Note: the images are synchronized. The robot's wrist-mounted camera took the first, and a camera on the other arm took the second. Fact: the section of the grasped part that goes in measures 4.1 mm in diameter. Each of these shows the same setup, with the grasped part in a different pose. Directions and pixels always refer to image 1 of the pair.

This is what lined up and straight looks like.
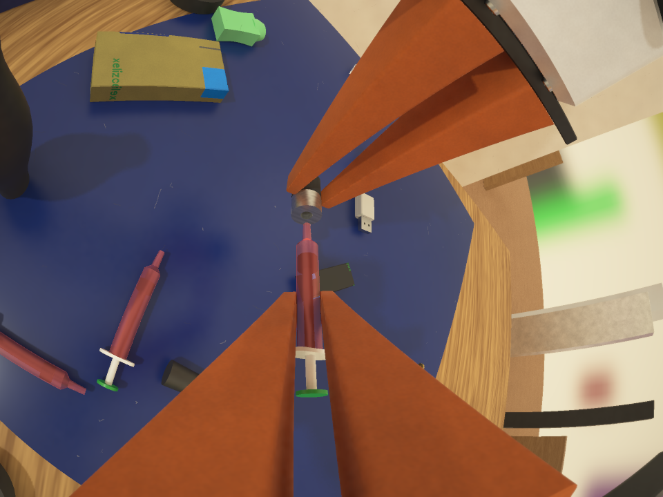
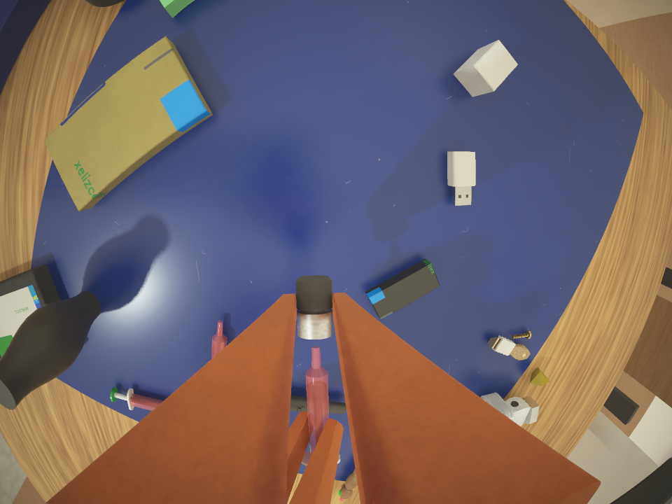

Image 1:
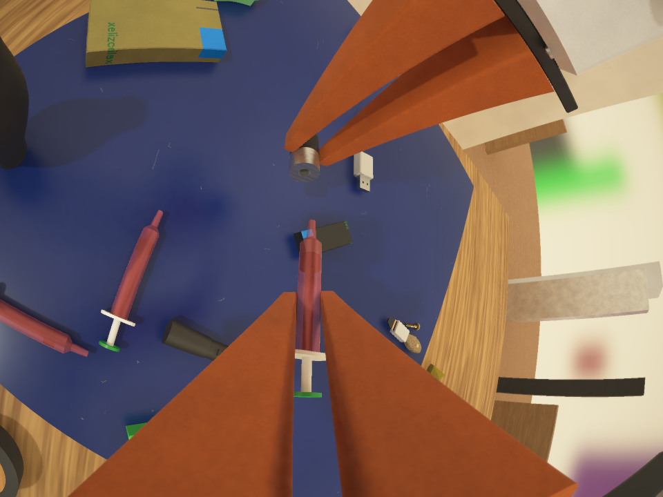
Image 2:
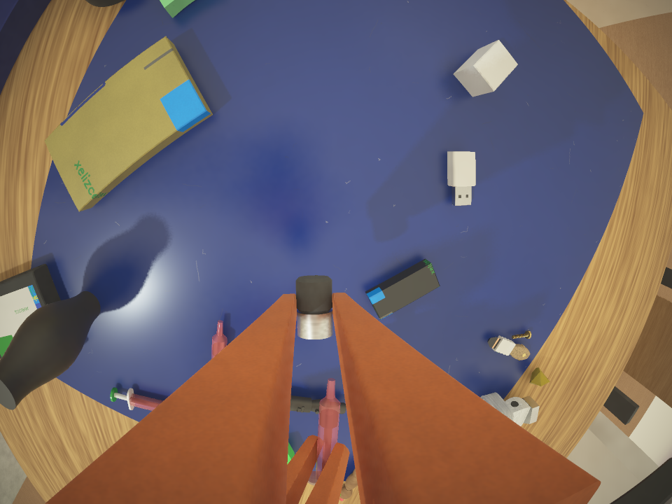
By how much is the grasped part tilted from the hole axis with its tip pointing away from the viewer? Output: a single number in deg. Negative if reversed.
3
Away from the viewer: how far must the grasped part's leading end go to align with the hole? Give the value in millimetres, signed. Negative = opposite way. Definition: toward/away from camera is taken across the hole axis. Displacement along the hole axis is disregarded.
-7
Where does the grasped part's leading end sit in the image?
(312, 221)
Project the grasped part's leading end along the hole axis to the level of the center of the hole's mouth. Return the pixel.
(311, 181)

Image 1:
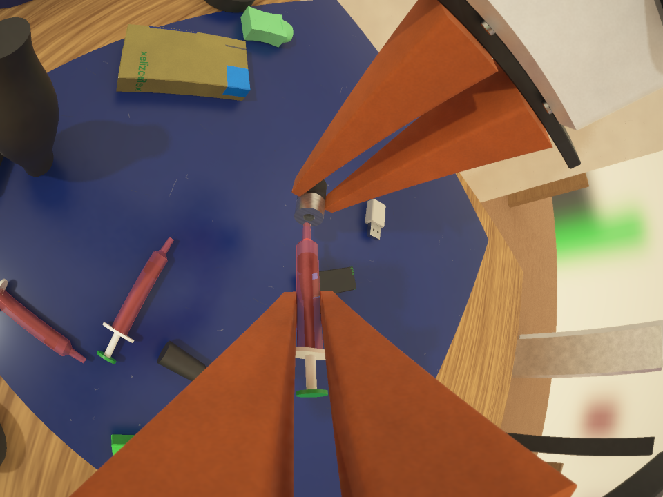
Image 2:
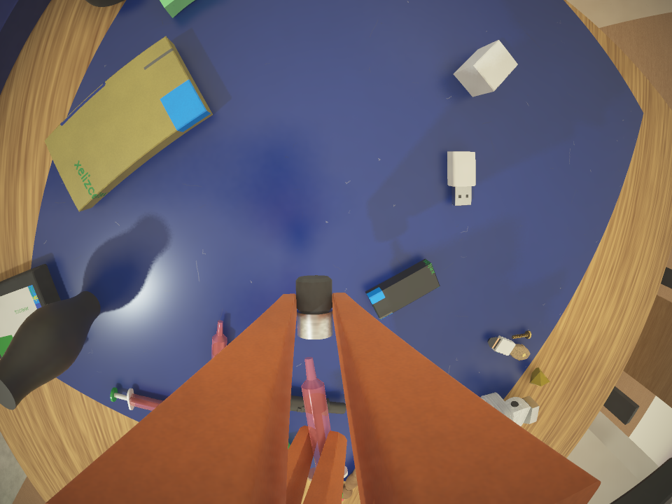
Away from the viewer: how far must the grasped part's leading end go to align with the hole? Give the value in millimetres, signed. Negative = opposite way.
5
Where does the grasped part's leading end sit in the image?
(306, 224)
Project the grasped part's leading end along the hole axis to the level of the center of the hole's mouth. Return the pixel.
(308, 210)

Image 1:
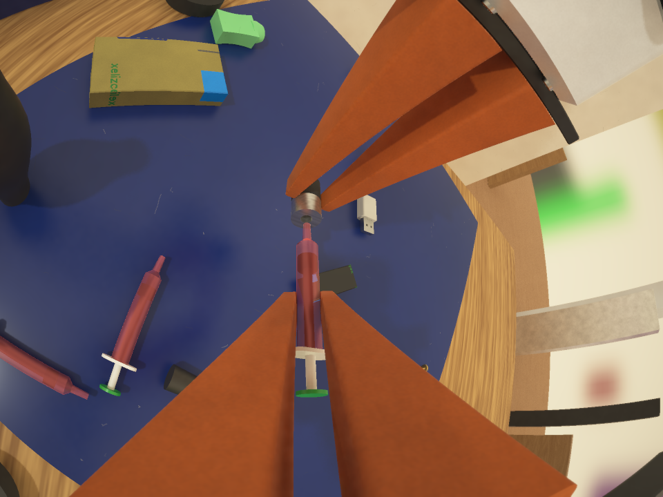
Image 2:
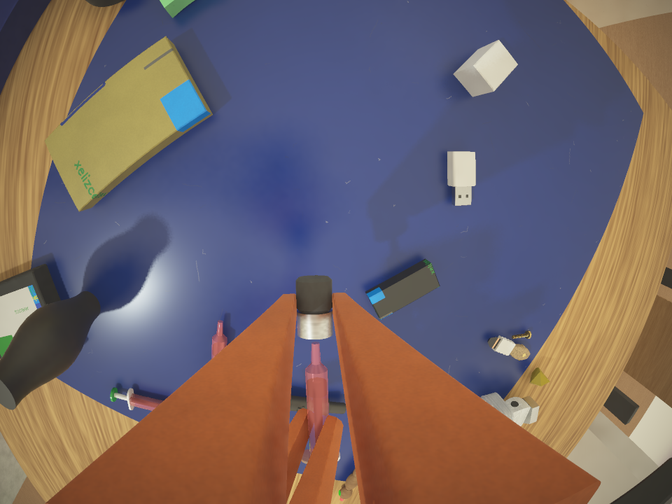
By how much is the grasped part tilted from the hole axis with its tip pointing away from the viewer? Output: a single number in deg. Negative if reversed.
0
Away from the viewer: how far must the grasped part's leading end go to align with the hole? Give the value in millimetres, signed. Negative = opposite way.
0
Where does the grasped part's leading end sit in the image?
(306, 224)
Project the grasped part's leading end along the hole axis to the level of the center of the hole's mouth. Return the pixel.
(306, 218)
